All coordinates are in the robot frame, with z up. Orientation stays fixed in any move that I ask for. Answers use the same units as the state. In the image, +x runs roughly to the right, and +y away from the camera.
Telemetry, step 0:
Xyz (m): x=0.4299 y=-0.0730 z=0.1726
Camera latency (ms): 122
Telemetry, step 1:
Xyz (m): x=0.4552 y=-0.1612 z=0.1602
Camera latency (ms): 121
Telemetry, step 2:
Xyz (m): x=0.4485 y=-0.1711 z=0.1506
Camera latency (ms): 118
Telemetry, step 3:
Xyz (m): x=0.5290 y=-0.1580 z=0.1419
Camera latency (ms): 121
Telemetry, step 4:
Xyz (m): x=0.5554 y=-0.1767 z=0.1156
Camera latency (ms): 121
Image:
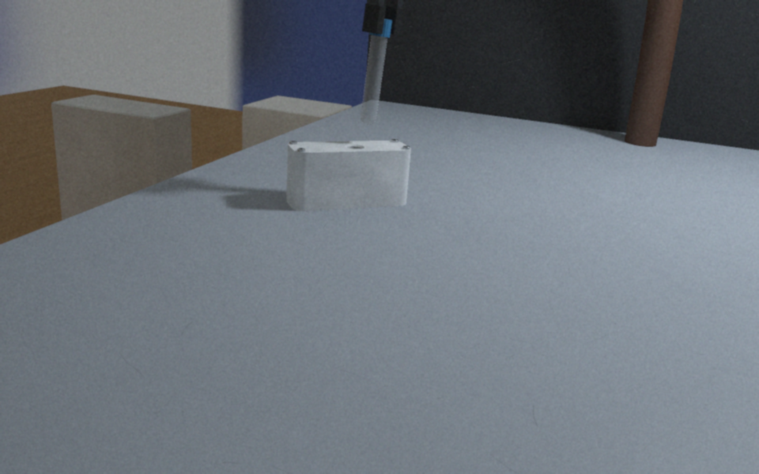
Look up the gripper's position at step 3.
x=0.5290 y=-0.1580 z=0.1419
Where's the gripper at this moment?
x=0.5554 y=-0.1767 z=0.1156
